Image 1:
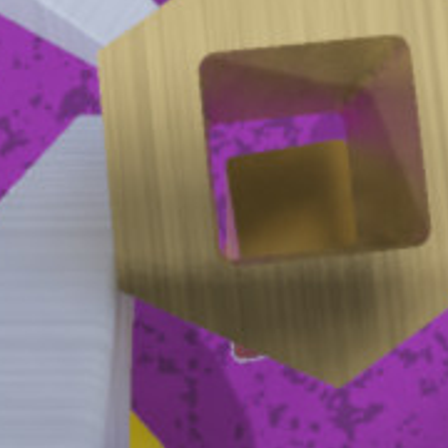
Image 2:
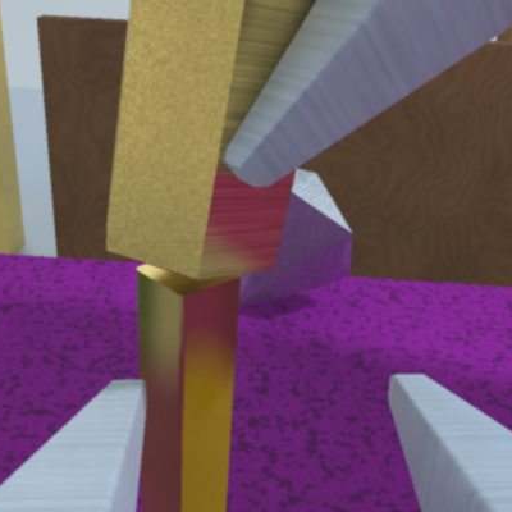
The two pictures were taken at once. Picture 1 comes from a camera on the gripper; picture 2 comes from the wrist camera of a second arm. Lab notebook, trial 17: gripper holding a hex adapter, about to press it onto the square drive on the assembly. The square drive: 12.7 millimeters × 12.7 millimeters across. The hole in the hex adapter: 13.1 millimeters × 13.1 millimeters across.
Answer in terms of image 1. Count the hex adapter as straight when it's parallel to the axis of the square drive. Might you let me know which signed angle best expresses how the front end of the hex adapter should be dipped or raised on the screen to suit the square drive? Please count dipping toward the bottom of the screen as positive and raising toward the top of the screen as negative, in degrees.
+9°
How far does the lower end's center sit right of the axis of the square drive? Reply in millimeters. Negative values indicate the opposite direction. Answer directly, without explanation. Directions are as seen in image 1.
-1.5
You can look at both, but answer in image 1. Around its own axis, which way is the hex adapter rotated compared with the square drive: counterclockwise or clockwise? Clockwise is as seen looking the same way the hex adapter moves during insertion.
Clockwise
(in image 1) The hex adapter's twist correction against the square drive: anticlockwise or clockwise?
The twist correction is anticlockwise.
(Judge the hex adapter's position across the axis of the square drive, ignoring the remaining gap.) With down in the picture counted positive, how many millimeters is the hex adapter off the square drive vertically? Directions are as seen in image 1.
-1.2 mm
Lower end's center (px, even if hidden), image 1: (282, 185)
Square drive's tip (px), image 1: (296, 207)
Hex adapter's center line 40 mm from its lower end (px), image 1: (308, 156)
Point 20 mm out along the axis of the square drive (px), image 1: (307, 165)
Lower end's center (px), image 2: (187, 244)
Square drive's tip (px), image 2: (188, 271)
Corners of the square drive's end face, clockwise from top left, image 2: (134, 267), (194, 249), (243, 275), (182, 297)
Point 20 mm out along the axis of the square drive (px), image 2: (191, 150)
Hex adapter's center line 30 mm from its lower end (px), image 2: (219, 42)
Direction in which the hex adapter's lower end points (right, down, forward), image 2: [-0.17, 0.89, 0.42]
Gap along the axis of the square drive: 5.6 mm
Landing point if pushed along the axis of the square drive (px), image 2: (187, 276)
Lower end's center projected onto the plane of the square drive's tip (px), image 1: (280, 196)
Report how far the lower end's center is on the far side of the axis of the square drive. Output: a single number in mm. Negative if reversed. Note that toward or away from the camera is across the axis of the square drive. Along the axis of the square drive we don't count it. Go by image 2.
-1.9
